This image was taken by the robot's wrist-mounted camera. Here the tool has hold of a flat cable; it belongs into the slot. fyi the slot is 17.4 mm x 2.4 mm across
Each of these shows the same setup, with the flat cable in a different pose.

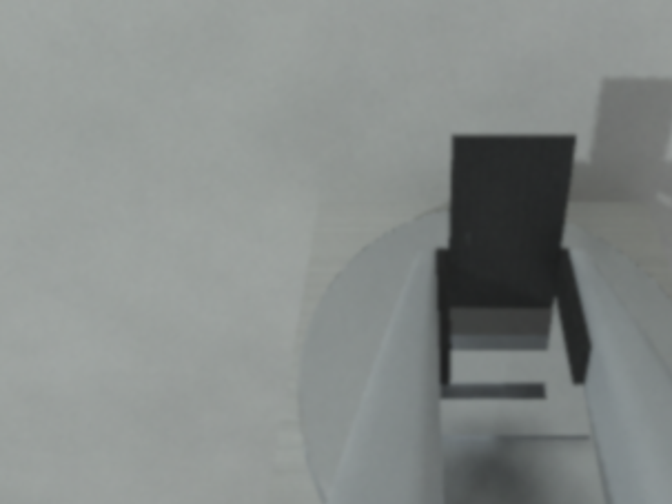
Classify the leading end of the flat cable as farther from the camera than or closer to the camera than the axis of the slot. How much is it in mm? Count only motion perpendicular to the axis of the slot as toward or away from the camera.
closer, 0.1 mm
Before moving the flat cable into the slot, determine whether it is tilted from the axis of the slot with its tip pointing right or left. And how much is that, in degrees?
0°
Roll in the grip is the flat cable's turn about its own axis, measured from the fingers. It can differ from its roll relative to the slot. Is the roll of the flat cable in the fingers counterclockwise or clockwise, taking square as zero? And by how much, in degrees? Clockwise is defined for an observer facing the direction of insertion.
0°
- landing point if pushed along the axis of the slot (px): (492, 391)

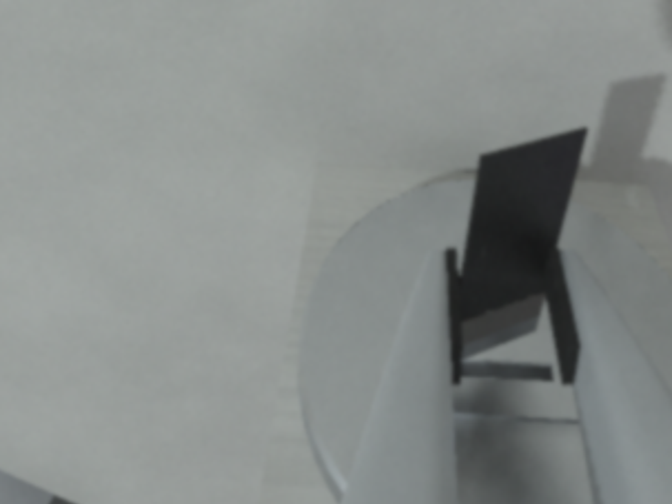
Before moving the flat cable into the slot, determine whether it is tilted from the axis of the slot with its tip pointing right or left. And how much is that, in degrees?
right, 1°
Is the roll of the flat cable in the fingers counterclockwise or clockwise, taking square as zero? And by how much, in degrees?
counterclockwise, 24°
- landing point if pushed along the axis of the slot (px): (486, 364)

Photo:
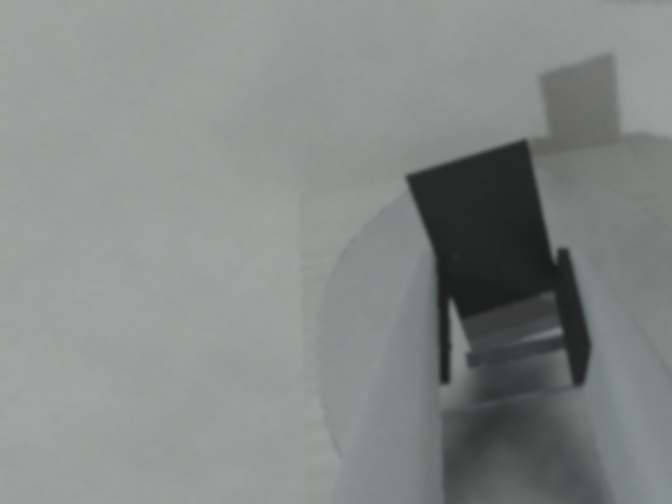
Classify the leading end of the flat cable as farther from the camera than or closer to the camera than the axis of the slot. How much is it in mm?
0.0 mm
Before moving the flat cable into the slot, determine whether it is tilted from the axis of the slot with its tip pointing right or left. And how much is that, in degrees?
right, 10°
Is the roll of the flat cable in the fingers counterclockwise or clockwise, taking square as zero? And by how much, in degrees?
counterclockwise, 10°
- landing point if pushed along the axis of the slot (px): (518, 349)

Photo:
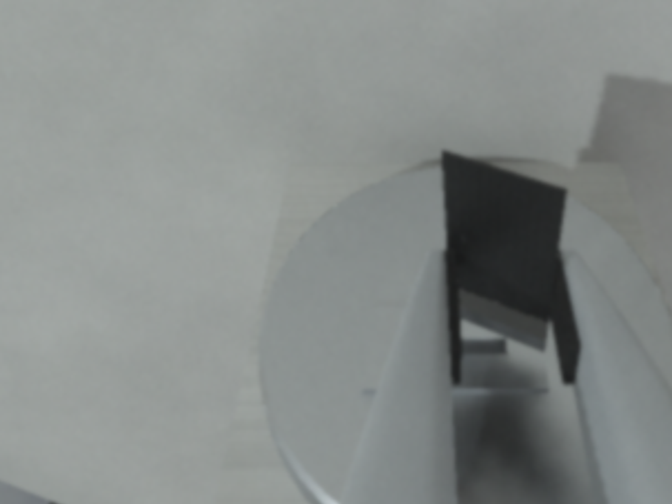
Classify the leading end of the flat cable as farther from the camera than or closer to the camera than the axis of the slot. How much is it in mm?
farther, 1.0 mm
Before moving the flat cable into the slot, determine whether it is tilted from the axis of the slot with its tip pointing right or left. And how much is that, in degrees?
right, 2°
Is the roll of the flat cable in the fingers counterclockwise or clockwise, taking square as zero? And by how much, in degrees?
clockwise, 24°
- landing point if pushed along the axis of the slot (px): (495, 344)

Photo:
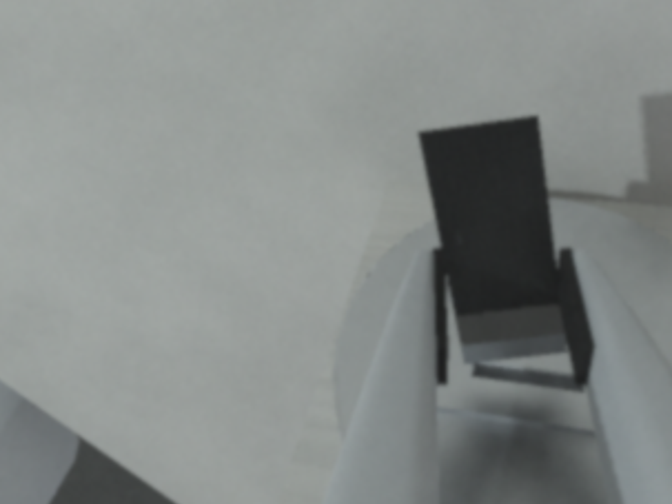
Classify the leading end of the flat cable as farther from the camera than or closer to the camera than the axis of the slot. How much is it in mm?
closer, 0.7 mm
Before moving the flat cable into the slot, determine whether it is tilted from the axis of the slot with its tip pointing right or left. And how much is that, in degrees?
right, 6°
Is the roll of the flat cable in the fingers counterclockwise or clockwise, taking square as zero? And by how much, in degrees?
0°
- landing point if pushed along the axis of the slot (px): (515, 379)
